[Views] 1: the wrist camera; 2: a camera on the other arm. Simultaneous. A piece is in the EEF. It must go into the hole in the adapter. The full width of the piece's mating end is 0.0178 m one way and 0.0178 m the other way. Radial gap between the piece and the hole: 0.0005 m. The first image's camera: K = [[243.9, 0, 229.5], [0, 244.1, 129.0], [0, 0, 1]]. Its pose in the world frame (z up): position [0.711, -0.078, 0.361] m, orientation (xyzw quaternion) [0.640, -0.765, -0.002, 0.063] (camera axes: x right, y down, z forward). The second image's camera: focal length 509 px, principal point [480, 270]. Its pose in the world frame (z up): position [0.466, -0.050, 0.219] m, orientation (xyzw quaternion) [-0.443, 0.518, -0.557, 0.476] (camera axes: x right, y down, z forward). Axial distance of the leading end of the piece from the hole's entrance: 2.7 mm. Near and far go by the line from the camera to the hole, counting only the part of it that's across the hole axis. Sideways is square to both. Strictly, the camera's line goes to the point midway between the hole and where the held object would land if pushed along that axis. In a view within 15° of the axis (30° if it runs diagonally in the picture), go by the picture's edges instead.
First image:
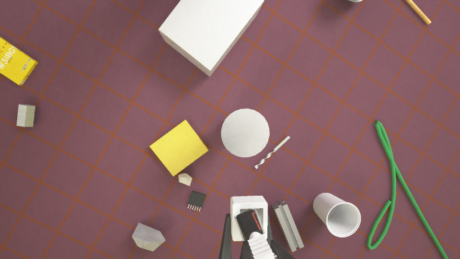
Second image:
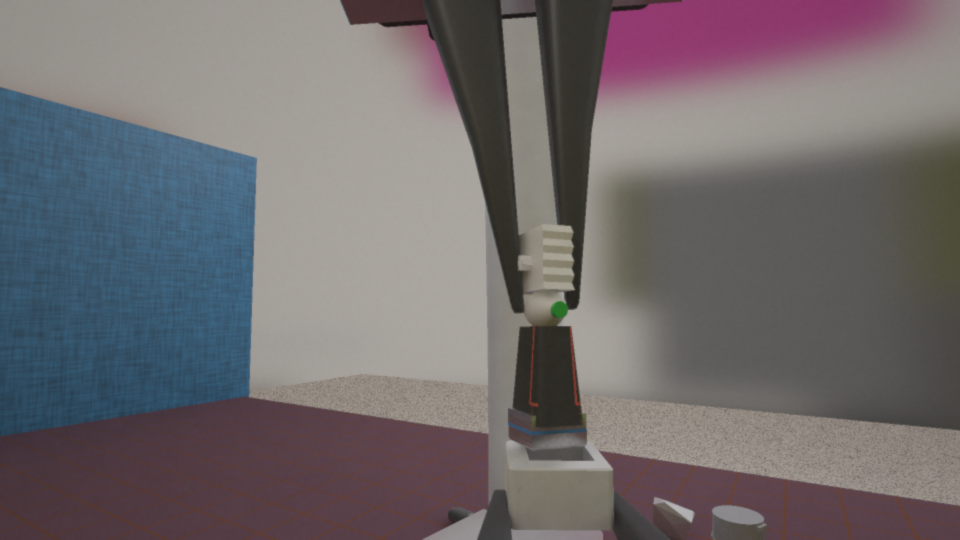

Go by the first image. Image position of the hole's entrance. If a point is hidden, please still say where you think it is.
[251, 220]
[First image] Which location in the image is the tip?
[248, 221]
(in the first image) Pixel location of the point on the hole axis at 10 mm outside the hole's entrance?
[254, 225]
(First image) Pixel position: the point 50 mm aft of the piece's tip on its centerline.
[262, 256]
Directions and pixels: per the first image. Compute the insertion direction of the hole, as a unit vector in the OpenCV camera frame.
[-0.09, -0.07, 0.99]
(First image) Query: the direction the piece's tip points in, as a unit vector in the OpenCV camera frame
[-0.10, -0.02, 1.00]
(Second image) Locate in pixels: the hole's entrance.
[557, 451]
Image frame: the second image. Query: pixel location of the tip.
[546, 442]
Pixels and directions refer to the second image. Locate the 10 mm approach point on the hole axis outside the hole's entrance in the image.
[557, 418]
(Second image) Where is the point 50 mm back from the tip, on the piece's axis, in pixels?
[544, 279]
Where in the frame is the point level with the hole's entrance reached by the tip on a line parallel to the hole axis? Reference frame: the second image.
[546, 451]
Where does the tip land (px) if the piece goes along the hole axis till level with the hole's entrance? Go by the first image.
[247, 220]
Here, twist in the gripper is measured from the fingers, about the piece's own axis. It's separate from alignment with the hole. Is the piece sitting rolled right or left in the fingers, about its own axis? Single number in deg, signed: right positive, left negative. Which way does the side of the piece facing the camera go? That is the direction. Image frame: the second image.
19.6
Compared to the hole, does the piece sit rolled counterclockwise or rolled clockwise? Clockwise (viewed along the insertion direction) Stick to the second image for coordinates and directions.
Counterclockwise
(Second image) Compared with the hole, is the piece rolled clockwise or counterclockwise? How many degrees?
Counterclockwise, 19.6°
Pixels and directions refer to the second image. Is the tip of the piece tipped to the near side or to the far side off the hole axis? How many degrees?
Near side, 2.6°
